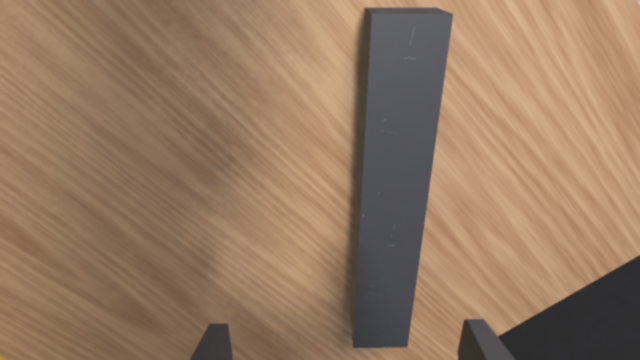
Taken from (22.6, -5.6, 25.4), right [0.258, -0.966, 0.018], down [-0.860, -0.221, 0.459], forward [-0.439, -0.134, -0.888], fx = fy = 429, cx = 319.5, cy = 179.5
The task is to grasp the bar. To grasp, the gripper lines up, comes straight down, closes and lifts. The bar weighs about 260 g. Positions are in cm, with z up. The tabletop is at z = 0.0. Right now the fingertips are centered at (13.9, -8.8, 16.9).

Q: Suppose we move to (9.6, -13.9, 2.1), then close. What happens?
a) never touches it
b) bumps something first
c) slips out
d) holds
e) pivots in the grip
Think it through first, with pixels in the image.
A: Open fingertips: (335, 217) and (433, 215)
Their height above the table: 2.1 cm
Way in: clear.
The fingers overlap it by 1.0 cm from their tips.
Width at the pads: 3.9 cm
Once gripped, the pads press on it head-on.
Weight: about 260 g
Center of mass: (389, 201), 0.8 cm horizontally from the middle of where it's gripped
The pads can hold that.
Answer: d

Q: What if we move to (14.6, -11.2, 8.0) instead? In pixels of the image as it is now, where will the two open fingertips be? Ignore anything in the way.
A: (317, 183) and (454, 181)

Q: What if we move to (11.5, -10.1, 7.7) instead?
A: (279, 229) and (407, 227)

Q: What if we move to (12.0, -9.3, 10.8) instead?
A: (258, 259) and (408, 257)

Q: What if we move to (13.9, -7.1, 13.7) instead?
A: (195, 254) and (383, 251)
